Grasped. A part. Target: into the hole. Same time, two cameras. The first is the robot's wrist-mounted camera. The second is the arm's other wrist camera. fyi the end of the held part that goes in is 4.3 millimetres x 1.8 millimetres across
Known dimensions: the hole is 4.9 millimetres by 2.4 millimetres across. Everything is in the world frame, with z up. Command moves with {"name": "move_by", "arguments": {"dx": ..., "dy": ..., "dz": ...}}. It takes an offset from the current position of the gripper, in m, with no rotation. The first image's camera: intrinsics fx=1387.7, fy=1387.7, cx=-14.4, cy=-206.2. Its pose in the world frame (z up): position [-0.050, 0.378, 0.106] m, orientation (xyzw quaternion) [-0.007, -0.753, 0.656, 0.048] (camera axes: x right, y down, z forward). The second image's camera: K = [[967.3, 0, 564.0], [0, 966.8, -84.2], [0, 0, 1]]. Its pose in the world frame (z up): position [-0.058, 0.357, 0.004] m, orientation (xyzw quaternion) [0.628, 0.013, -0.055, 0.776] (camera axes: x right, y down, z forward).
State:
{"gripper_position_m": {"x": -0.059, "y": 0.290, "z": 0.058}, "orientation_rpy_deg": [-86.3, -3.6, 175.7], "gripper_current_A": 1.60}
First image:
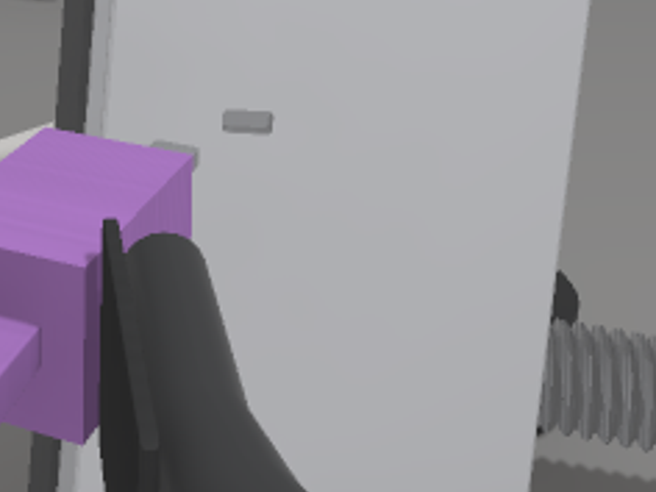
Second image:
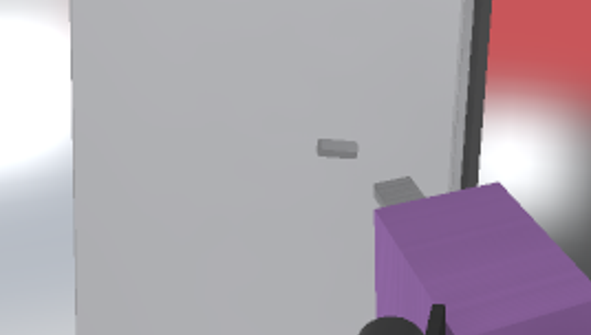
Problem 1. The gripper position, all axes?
{"x": -0.059, "y": 0.290, "z": 0.058}
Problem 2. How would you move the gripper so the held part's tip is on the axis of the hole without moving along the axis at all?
{"name": "move_by", "arguments": {"dx": -0.008, "dy": 0.001, "dz": 0.000}}
